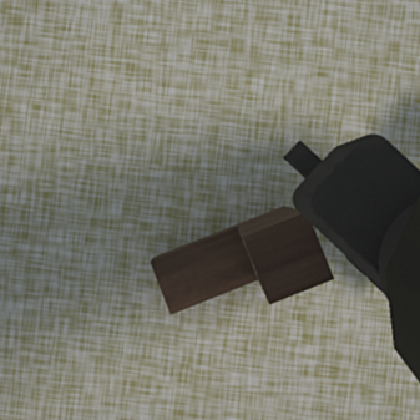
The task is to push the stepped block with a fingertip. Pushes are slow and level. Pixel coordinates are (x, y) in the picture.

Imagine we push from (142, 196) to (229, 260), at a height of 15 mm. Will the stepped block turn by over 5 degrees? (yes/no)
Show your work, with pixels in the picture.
In the picture, it goes mostly right.
The center of mass is at (253, 254).
The push's line passes below the center of mass.
Pushing right, below the center of mass, turns it counterclockwise.
Answer: yes
